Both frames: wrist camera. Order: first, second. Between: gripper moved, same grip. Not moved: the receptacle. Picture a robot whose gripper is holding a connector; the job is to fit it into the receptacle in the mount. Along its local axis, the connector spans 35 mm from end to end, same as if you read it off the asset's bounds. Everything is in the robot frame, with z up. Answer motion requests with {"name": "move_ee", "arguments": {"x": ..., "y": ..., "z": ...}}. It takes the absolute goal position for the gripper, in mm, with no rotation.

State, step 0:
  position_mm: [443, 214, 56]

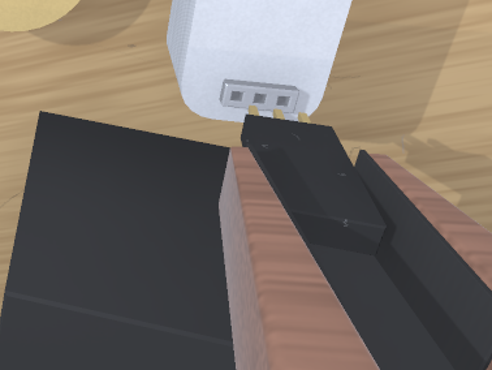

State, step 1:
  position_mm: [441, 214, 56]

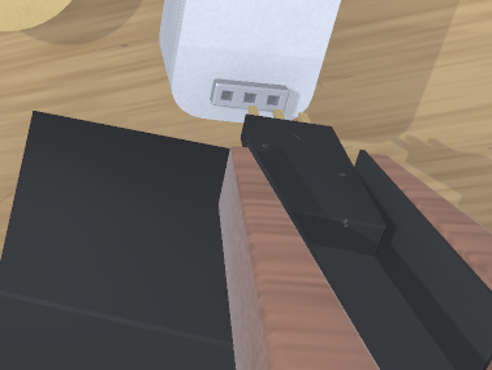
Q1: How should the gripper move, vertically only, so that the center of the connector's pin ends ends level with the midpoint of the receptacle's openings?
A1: {"name": "move_ee", "arguments": {"x": 441, "y": 214, "z": 52}}
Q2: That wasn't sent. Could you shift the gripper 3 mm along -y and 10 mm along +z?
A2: {"name": "move_ee", "arguments": {"x": 441, "y": 211, "z": 66}}
